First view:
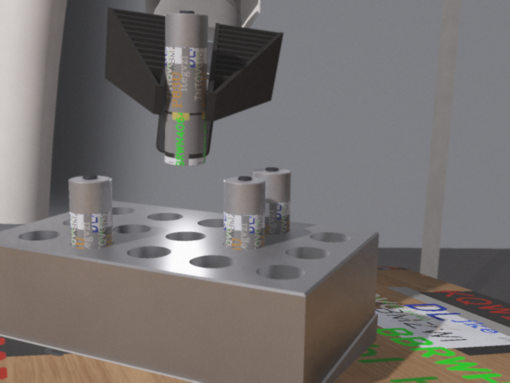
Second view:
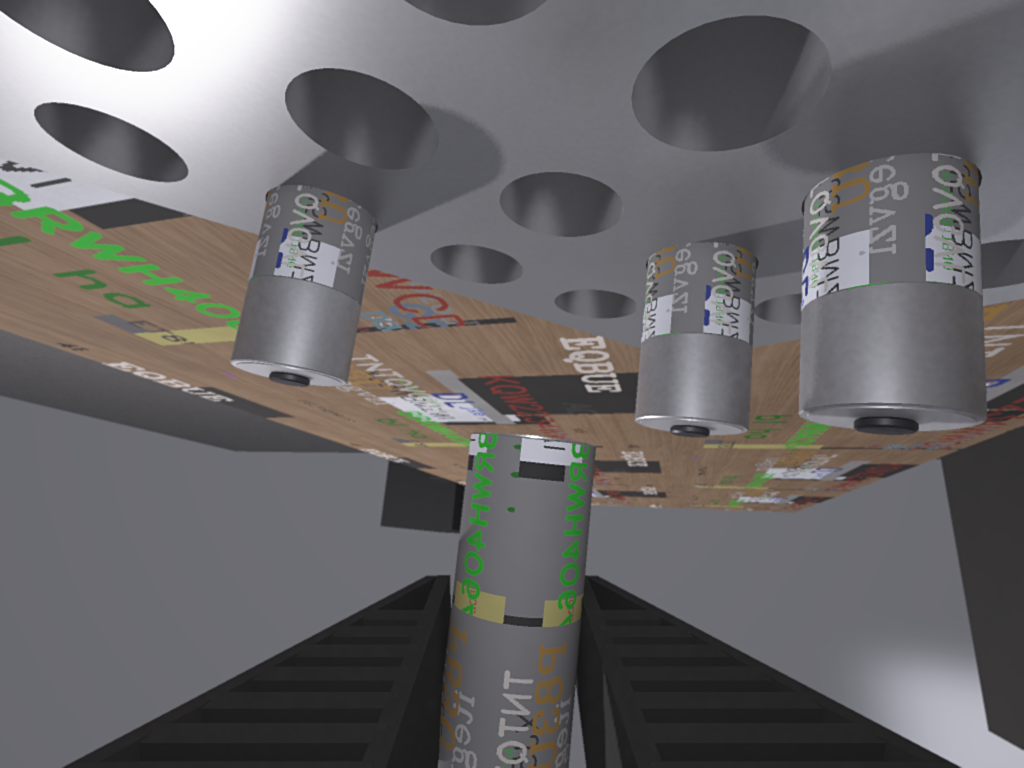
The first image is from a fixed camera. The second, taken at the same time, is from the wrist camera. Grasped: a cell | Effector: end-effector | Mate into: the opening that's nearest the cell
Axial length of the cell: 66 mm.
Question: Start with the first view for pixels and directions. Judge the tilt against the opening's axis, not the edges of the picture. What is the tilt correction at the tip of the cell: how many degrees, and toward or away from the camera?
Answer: 3° toward the camera
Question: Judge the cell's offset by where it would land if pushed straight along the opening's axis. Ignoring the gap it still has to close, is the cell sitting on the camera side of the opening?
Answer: Yes
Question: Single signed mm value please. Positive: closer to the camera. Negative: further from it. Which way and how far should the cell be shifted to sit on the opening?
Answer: -3.0
